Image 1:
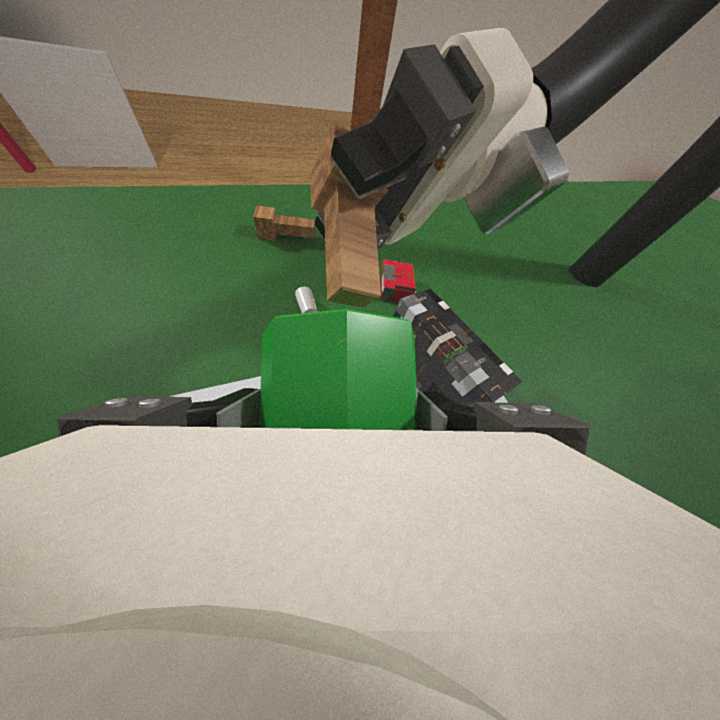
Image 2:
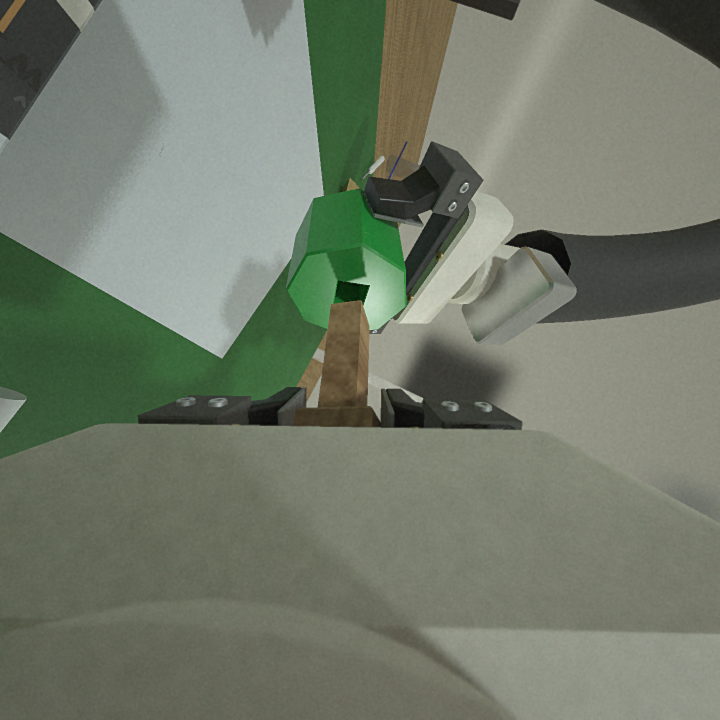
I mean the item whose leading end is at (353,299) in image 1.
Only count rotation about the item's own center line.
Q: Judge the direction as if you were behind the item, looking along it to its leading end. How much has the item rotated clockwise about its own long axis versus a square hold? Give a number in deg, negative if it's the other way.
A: -12.8
